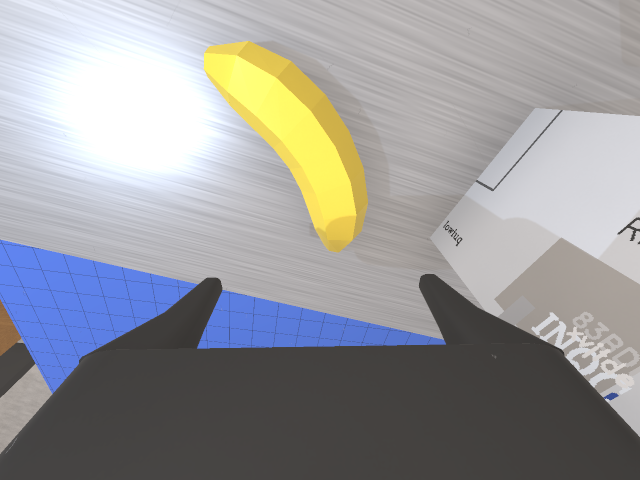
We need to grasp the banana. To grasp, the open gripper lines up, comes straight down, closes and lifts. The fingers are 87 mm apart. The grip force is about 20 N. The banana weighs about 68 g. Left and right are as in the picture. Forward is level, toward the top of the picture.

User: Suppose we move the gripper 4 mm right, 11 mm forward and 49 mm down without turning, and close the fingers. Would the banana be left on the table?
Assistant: No

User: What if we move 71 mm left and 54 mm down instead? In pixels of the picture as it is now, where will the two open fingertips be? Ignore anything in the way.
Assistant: (133, 229) and (275, 226)

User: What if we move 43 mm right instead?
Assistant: (318, 283) and (515, 280)

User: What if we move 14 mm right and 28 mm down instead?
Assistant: (264, 251) and (427, 248)

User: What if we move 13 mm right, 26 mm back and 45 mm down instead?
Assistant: (271, 271) and (408, 269)
